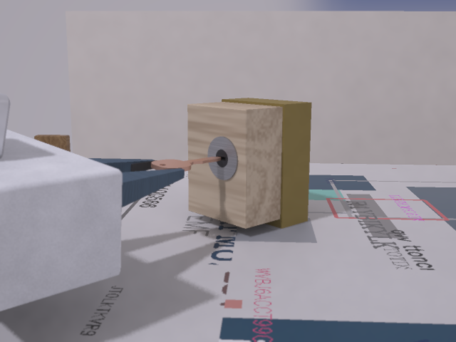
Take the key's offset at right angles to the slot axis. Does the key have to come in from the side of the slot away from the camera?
Yes
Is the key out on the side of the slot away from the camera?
Yes
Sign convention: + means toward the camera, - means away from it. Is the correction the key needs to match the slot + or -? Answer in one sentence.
The correction is +.
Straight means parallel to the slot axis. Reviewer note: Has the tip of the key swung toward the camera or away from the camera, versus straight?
The tip has swung 3° away from the camera.
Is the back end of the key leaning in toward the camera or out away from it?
toward
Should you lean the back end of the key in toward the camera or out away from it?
away
